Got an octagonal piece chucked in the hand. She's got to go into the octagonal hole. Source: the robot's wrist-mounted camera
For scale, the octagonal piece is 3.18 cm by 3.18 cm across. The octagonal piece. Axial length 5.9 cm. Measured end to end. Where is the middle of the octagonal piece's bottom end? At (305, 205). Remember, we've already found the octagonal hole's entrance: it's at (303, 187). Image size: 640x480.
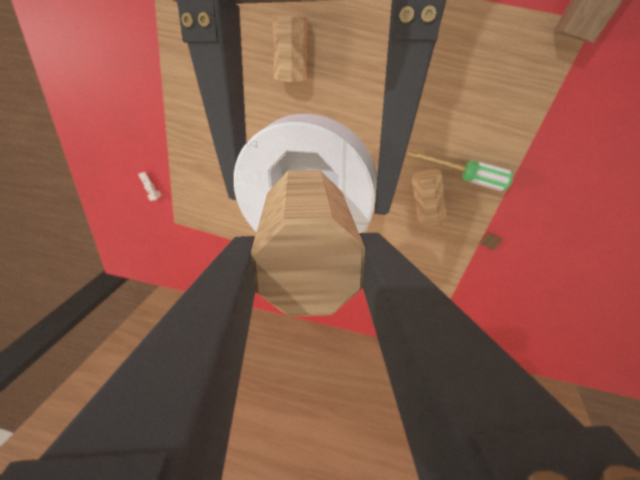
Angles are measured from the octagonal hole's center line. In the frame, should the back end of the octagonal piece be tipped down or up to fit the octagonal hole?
down
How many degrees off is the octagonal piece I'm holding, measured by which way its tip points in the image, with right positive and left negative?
-17°
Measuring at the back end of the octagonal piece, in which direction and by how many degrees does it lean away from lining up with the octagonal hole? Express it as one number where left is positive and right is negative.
-17°
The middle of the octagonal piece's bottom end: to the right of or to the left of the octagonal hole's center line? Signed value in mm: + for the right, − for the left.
6.4
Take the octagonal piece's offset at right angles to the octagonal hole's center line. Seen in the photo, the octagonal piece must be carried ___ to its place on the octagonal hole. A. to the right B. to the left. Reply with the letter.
B
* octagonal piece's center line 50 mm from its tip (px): (308, 258)
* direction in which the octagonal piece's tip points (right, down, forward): [-0.06, -0.41, 0.91]
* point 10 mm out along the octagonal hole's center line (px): (297, 195)
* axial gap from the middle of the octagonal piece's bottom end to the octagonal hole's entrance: 19.4 mm
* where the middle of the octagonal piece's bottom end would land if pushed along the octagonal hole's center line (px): (316, 187)
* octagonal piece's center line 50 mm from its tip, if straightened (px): (261, 274)
